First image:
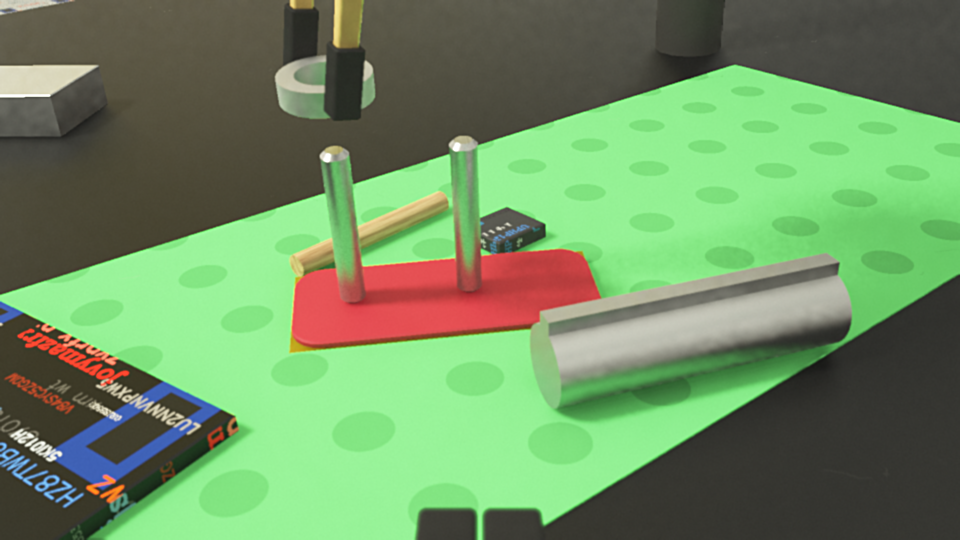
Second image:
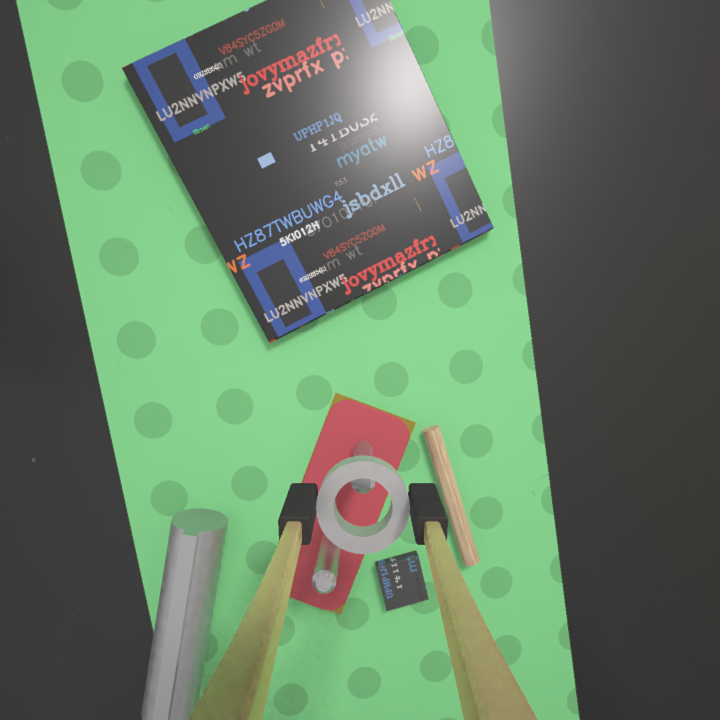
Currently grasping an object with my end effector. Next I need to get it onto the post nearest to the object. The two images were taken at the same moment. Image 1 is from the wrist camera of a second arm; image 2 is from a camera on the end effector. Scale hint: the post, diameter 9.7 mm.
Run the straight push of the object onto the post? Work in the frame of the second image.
Yes. It's lined up and straight, so push it straight on.
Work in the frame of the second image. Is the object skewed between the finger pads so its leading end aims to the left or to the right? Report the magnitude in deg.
0°
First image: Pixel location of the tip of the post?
[333, 150]
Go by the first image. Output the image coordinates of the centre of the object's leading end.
[327, 98]
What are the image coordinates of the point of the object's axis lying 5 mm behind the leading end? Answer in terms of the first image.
[325, 83]
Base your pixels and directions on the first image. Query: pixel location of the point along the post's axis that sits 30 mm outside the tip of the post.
[322, 65]
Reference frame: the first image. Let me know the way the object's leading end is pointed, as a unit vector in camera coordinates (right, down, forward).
[0.03, 0.82, 0.57]
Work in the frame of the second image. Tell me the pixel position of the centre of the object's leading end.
[363, 499]
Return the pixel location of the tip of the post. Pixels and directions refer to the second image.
[363, 482]
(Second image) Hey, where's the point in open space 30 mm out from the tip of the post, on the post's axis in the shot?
[363, 510]
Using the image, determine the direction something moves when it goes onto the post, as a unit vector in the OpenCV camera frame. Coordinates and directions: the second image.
[0.00, -0.04, 1.00]
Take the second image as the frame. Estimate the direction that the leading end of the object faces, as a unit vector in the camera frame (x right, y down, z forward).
[0.00, -0.04, 1.00]
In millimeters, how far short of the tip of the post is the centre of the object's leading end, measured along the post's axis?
18.7 mm
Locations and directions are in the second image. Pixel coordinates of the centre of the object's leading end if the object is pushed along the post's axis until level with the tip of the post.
[363, 483]
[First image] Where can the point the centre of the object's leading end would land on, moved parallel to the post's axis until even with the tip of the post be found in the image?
[334, 150]
